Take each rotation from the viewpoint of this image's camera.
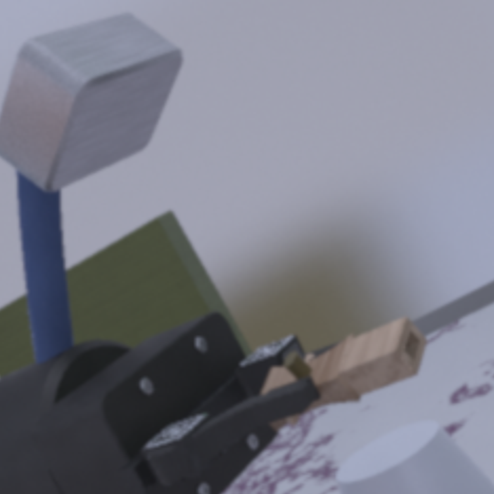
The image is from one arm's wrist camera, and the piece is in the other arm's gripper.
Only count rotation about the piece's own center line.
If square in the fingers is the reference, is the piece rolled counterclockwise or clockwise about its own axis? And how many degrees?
counterclockwise, 20.7°
